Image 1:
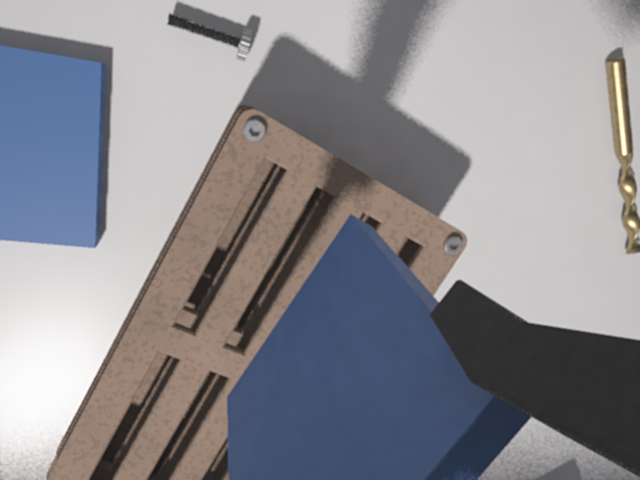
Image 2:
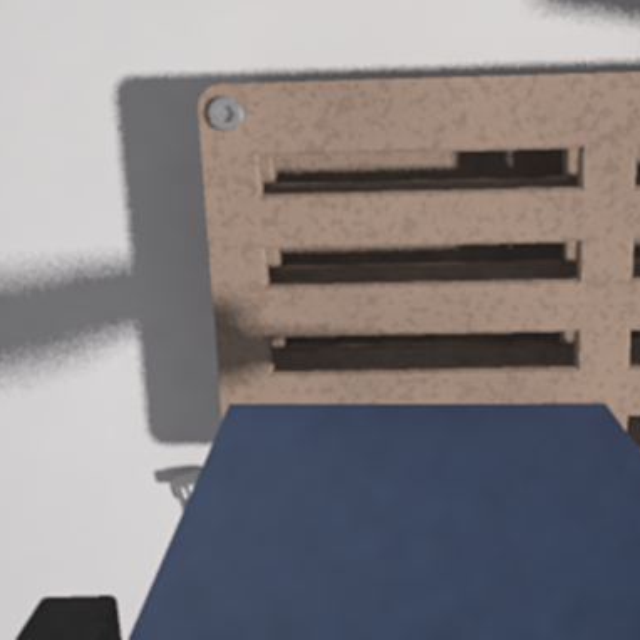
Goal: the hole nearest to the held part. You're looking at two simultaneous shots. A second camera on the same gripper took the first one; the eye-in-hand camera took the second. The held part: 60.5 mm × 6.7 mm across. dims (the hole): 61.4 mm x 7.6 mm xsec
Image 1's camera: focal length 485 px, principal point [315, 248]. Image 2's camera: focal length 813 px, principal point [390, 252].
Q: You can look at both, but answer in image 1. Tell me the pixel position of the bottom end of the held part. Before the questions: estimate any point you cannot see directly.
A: [296, 314]
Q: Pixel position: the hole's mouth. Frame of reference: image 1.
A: [279, 274]
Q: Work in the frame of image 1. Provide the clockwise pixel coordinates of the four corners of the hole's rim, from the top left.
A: [316, 186], [336, 197], [244, 354], [224, 346]
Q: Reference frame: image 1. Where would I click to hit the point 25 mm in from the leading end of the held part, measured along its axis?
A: [312, 371]
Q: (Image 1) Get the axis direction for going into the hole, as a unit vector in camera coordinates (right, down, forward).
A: [-0.20, -0.32, 0.93]
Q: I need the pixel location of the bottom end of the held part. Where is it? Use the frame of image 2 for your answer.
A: [418, 422]
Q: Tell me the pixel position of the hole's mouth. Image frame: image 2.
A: [422, 352]
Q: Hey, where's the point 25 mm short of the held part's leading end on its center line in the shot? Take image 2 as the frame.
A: [429, 500]
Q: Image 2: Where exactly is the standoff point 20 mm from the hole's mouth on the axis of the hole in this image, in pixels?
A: [424, 390]
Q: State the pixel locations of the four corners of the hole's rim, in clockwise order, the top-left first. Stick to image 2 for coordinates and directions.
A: [269, 337], [577, 331], [576, 368], [271, 373]
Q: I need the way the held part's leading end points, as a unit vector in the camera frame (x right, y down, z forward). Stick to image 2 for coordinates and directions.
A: [-0.03, -0.20, 0.98]
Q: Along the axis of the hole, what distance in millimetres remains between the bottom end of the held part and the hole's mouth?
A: 32.5 mm
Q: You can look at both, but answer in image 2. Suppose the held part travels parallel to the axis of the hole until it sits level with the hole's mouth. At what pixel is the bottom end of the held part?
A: [417, 355]
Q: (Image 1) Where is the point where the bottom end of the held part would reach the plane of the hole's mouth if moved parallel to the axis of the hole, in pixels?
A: [279, 270]
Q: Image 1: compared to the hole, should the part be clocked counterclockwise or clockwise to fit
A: counterclockwise
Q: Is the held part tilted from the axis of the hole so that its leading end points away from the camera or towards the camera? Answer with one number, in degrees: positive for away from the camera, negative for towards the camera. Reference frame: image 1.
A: -2
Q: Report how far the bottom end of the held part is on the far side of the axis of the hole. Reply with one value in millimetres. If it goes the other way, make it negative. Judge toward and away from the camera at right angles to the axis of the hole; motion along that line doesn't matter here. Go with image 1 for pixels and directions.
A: -1.2
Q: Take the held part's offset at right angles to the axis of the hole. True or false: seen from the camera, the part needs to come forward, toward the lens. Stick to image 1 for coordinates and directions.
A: False
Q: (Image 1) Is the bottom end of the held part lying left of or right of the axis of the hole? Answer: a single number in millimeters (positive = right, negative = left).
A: 0.5
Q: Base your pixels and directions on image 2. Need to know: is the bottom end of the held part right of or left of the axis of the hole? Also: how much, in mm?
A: 1.2 mm left
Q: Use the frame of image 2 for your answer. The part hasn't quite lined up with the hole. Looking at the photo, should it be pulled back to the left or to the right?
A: It should be pulled back to the right.
